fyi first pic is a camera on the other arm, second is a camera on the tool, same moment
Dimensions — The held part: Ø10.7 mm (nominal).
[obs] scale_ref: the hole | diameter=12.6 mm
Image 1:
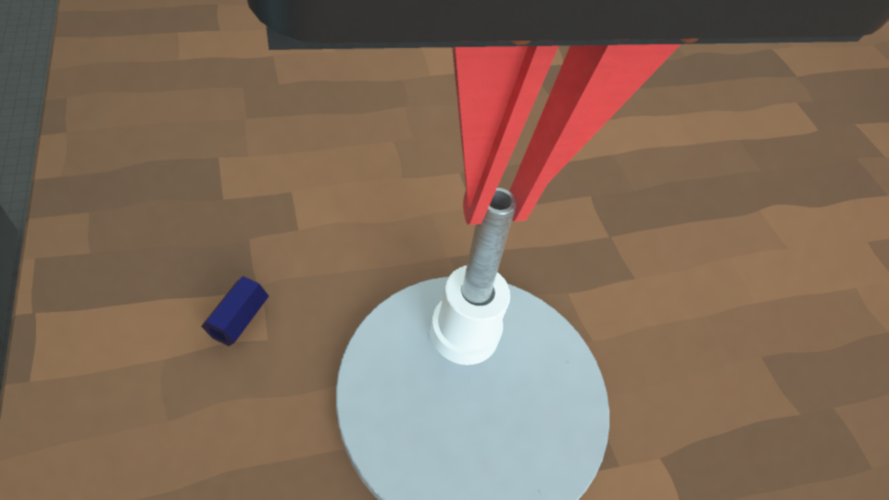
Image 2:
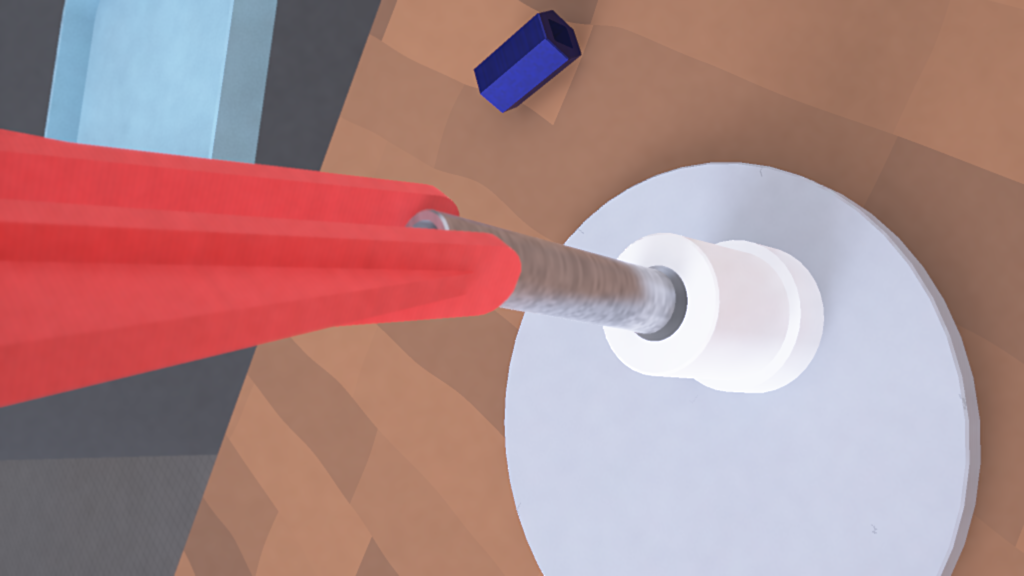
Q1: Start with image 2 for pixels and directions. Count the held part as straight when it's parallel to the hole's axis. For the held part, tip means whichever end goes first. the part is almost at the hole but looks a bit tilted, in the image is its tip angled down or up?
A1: its tip is angled down.
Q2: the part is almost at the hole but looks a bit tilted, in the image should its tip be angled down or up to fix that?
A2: its tip should be angled up.
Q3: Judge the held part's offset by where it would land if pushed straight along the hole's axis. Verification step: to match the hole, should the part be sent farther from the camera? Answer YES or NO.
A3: NO
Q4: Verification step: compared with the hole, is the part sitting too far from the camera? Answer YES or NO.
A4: YES
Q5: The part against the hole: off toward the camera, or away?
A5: away
